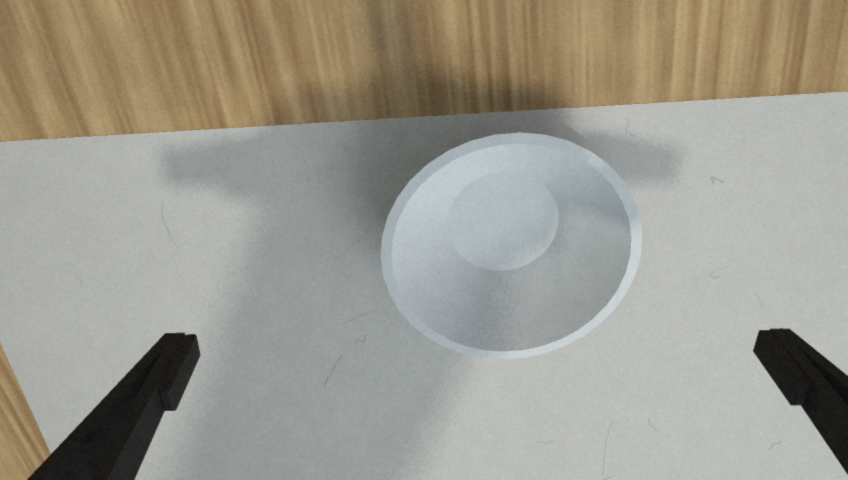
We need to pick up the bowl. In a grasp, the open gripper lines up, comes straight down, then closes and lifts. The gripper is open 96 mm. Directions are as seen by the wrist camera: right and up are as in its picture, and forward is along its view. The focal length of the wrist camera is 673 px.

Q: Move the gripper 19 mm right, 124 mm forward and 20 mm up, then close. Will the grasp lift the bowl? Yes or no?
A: Yes

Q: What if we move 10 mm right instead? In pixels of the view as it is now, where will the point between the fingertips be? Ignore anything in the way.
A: [534, 341]

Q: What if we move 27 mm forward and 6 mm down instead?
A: [467, 351]

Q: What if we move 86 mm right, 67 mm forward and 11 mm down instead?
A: [774, 344]

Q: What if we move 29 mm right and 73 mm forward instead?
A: [560, 302]
